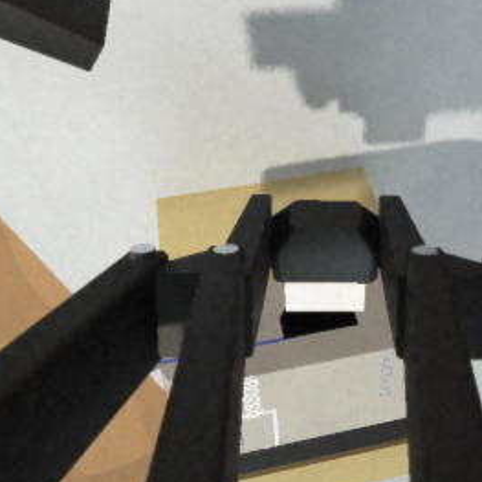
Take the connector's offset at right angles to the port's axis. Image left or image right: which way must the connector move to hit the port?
Image left
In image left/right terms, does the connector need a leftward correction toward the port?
Yes
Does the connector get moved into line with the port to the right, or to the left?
left
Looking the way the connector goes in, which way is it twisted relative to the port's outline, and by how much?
Clockwise, 13°
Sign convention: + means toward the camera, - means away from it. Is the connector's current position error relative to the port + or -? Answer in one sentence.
The error is +.
